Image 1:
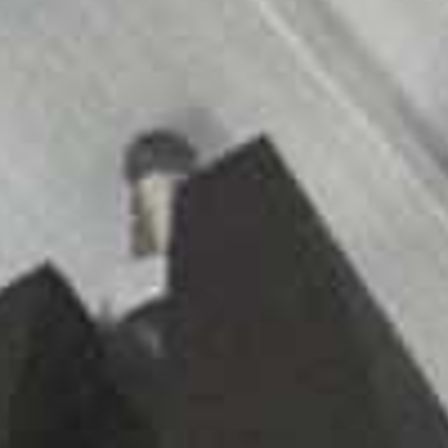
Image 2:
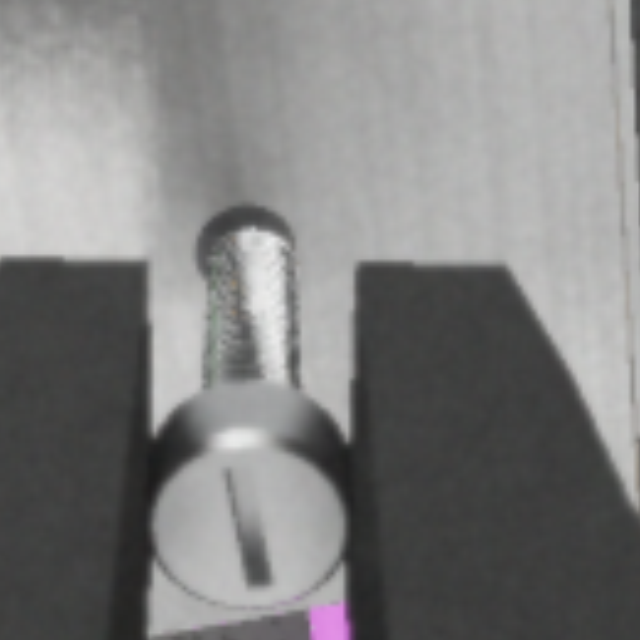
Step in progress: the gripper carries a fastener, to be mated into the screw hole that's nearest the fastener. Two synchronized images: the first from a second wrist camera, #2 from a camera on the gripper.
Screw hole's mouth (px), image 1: (161, 165)
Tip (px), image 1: (165, 202)
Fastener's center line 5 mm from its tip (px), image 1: (167, 229)
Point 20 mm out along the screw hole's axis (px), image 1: (131, 295)
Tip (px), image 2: (252, 268)
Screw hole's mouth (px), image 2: (245, 250)
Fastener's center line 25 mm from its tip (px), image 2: (248, 526)
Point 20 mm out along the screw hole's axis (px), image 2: (297, 440)
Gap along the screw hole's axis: 4.3 mm
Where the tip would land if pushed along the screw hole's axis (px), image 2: (242, 232)
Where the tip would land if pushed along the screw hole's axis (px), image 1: (171, 177)

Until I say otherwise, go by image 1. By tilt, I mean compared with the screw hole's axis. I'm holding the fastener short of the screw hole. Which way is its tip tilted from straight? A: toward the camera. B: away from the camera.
B

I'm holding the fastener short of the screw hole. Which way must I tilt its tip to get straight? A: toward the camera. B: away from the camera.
A

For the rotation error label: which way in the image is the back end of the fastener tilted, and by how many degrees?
Right, 6°

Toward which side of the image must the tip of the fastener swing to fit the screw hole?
Right

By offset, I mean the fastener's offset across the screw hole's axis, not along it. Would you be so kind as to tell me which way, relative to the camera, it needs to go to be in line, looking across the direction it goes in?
Toward the camera

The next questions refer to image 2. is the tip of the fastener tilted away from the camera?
yes

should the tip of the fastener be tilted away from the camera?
no
